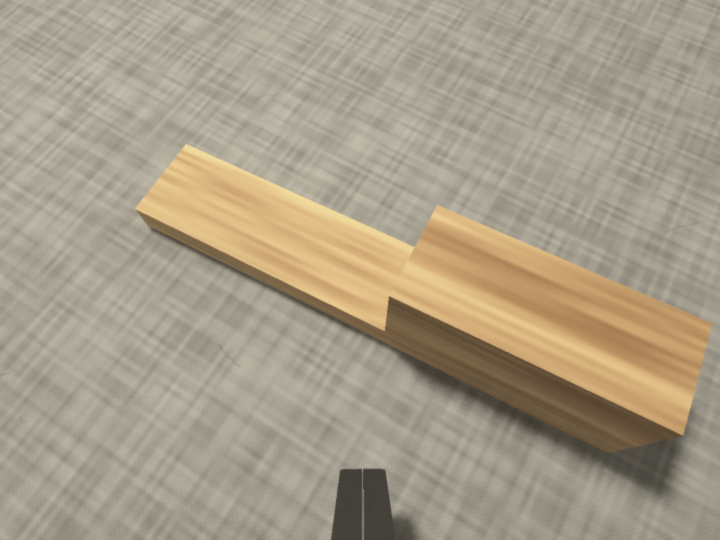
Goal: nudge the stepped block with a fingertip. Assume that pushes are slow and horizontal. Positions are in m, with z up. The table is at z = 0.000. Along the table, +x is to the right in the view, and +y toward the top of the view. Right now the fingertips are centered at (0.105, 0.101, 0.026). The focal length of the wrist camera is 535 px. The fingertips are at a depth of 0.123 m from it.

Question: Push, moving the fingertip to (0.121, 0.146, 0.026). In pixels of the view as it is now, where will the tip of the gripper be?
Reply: (422, 293)

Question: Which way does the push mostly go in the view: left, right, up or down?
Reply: up

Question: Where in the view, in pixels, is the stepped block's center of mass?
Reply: (452, 305)

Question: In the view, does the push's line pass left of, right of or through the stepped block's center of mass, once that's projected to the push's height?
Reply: Left of it

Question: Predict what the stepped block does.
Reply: It slides, and turns clockwise by about 10° (seen from above).

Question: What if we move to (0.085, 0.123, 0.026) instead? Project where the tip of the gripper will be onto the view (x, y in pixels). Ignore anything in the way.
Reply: (279, 382)
